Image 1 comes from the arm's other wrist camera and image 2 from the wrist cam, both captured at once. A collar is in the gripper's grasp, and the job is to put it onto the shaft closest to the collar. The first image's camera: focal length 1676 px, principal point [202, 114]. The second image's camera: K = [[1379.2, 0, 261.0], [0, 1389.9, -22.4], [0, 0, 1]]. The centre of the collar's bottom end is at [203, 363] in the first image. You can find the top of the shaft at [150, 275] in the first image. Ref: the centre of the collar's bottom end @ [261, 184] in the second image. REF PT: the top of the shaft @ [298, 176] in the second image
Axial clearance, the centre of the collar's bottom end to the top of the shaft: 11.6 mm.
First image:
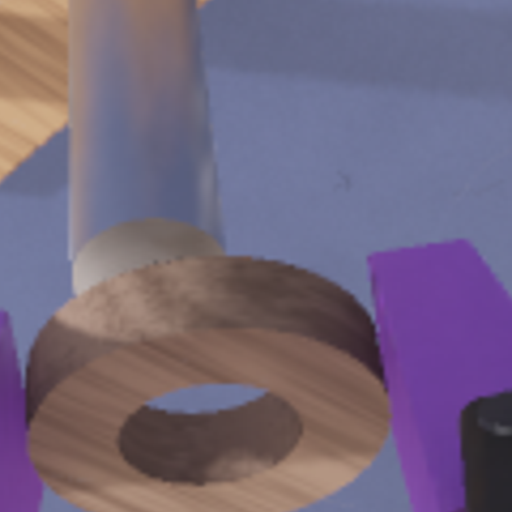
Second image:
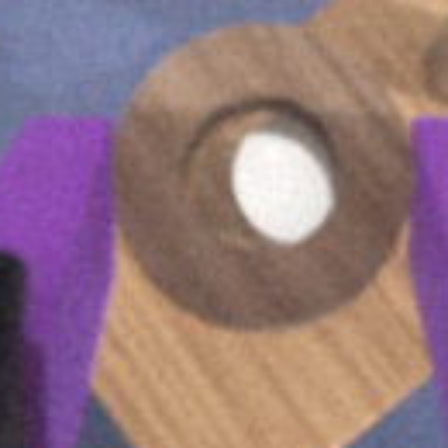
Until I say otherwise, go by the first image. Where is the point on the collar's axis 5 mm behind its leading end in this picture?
[208, 419]
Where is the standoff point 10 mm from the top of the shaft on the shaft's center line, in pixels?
[156, 367]
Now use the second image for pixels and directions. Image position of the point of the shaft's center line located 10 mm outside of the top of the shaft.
[301, 168]
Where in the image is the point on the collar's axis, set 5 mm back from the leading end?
[261, 173]
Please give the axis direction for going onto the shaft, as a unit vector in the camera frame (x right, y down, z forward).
[0.00, 0.21, 0.98]
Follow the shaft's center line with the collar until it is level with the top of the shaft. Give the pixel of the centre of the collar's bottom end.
[261, 191]
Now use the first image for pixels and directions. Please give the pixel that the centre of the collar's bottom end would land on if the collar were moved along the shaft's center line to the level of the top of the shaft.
[192, 255]
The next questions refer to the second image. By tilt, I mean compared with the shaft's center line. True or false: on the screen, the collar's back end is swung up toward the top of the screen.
True
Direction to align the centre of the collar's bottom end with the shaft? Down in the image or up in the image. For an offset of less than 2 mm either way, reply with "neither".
neither
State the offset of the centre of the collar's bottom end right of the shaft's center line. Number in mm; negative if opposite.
-4
